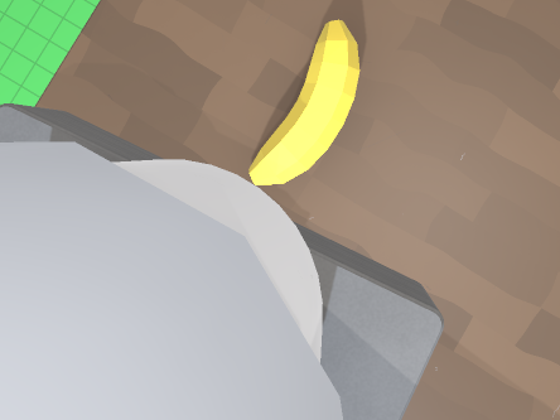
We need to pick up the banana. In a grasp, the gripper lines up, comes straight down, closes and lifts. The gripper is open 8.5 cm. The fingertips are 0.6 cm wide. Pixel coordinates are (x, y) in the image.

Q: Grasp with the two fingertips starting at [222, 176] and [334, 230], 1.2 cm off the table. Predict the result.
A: The fingers miss it, and close on air.
